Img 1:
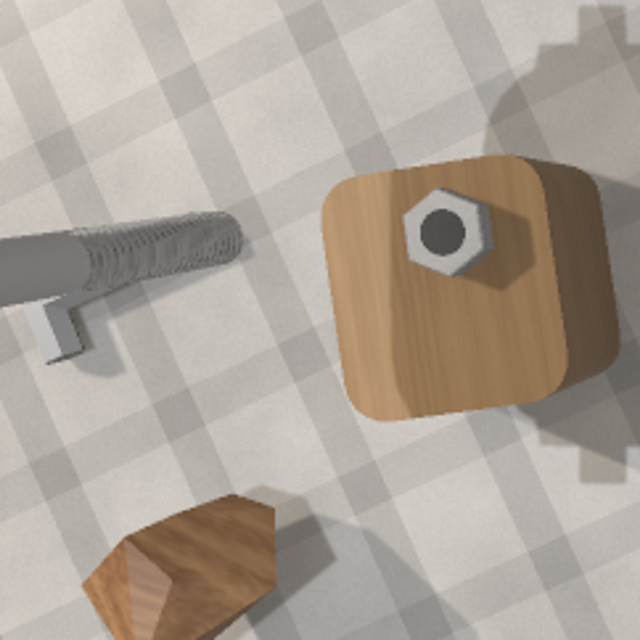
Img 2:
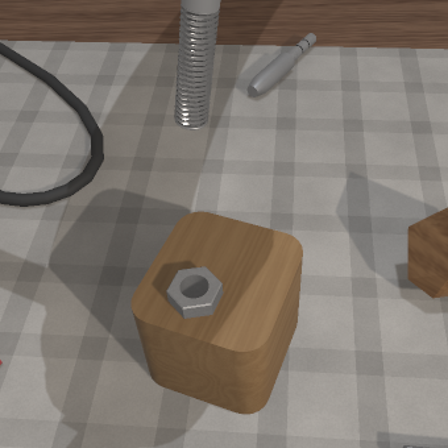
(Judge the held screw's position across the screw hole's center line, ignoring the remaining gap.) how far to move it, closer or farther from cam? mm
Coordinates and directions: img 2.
farther, 2.9 mm

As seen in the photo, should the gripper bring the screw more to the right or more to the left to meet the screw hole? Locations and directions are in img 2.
It should bring it more to the left.

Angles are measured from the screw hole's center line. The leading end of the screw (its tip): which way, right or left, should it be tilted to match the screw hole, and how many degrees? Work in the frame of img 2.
Right, 9°

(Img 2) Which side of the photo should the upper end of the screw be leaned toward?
The left.
